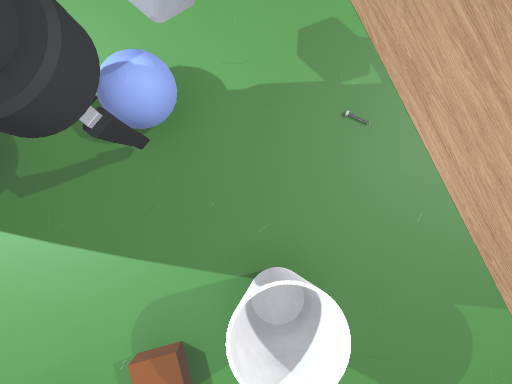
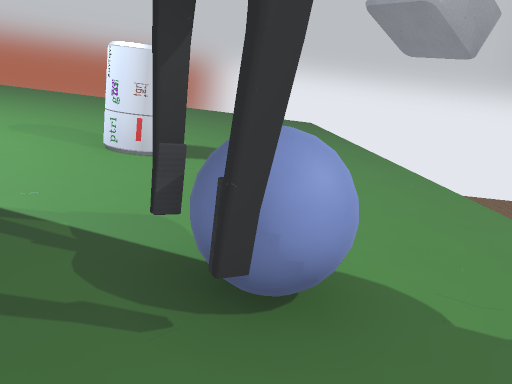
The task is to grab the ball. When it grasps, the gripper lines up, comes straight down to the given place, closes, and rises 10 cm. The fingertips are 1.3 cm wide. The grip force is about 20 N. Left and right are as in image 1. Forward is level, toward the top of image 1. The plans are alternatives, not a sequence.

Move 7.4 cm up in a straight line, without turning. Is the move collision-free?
Yes.

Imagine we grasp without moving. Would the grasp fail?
Yes

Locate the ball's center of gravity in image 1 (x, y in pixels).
(138, 90)
